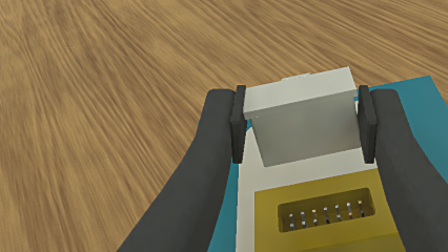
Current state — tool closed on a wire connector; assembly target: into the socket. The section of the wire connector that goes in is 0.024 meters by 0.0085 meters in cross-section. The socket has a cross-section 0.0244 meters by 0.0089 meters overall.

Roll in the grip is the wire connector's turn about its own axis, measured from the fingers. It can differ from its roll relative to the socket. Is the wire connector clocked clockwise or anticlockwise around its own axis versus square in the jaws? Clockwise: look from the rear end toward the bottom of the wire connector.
anticlockwise
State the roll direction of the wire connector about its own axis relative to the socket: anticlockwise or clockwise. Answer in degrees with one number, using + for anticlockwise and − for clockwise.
1
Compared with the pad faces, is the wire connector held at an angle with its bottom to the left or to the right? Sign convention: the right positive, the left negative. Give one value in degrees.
11
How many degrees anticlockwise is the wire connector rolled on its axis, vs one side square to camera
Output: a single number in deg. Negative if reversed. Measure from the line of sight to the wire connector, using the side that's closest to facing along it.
-2
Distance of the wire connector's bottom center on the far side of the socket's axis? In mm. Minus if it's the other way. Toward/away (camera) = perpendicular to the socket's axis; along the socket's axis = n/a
4.3
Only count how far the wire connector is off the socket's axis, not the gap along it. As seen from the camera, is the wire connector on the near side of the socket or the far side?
far
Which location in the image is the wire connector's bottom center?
(311, 146)
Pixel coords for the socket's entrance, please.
(325, 209)
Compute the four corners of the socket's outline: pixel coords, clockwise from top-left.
(277, 204), (369, 186), (376, 214), (278, 233)
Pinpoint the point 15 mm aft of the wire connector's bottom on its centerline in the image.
(299, 97)
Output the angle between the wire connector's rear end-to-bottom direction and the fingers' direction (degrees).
86°
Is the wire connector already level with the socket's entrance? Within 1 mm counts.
no
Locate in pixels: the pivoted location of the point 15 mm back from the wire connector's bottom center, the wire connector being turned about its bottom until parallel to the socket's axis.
(299, 97)
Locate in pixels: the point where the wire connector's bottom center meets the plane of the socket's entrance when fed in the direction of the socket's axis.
(322, 196)
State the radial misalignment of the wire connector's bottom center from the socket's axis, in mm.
4.3 mm
